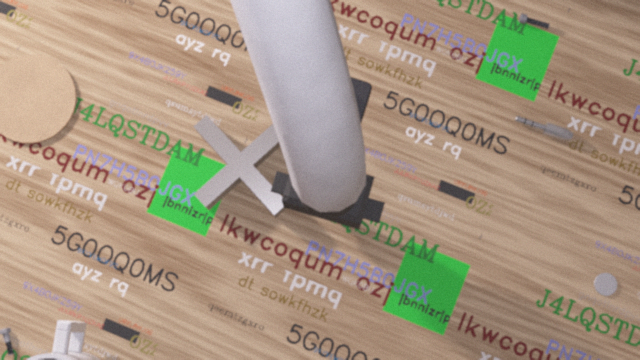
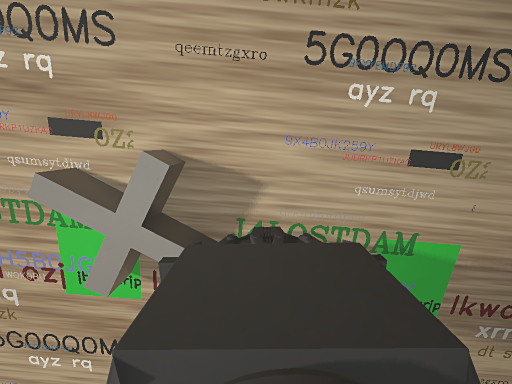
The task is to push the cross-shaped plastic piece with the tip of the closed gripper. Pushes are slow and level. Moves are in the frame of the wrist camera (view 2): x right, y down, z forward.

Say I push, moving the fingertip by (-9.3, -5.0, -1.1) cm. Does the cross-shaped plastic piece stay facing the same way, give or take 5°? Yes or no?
No

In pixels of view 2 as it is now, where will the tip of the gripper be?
(121, 159)

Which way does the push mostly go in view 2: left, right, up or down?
left

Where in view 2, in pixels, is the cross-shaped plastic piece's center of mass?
(135, 222)

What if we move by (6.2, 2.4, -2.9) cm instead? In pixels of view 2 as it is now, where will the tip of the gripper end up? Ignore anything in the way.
(385, 289)

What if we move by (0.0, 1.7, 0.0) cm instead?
(267, 259)
